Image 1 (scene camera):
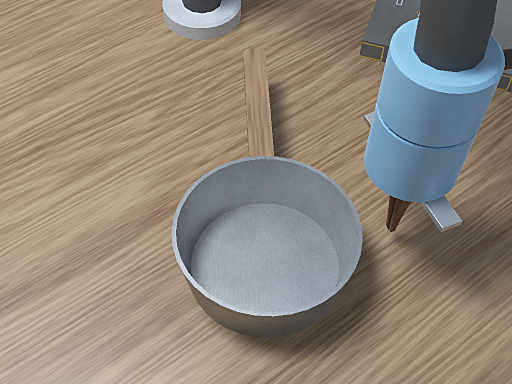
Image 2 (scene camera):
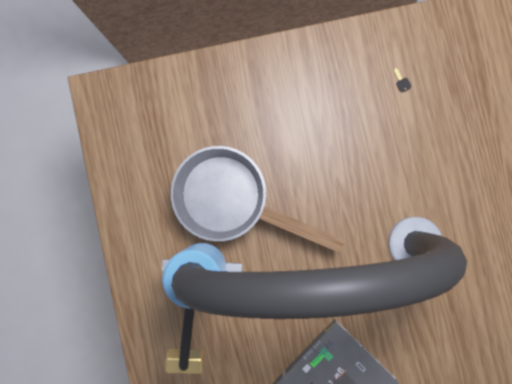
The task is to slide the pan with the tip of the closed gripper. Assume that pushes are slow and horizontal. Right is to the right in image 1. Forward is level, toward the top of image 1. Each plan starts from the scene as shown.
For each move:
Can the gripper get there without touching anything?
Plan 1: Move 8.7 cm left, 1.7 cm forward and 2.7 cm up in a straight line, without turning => No
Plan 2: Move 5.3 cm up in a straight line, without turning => Yes
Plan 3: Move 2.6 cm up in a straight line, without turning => Yes
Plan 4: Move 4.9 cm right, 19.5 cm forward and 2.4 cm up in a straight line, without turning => Yes
